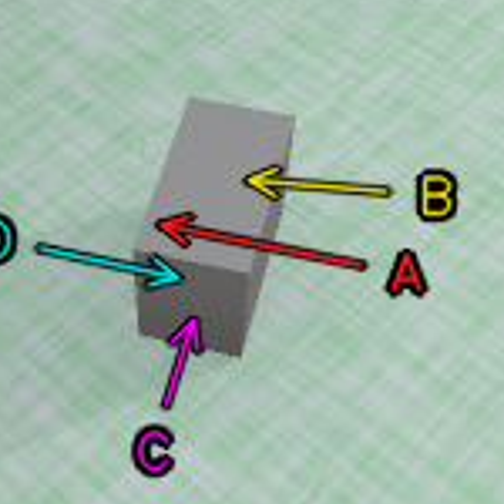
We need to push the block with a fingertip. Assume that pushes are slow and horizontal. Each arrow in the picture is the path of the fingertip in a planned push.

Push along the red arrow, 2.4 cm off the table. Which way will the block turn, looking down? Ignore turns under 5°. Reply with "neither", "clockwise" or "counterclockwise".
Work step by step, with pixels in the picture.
The push goes from (362, 265) to (161, 224).
In the picture, it goes mostly left.
The center of mass is at (215, 228). Projected to the push's height, it's at (215, 219).
The push's line passes below the center of mass.
Pushing left, below the center of mass, turns it clockwise.
Answer: clockwise
